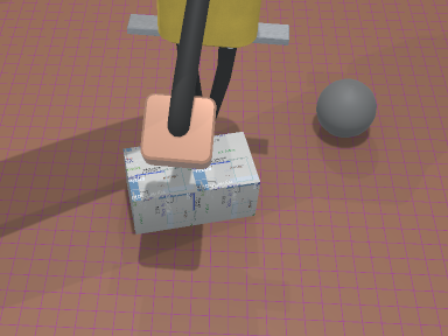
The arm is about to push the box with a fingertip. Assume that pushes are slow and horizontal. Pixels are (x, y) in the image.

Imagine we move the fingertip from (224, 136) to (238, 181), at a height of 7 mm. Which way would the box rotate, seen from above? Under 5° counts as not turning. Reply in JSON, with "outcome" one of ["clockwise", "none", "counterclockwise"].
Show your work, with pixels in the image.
In the image, it goes mostly down.
The center of mass is at (189, 182). Projected to the push's height, it's at (189, 194).
The push's line passes right of the center of mass.
Pushing down, right of the center of mass, turns it clockwise.
Answer: {"outcome": "clockwise"}
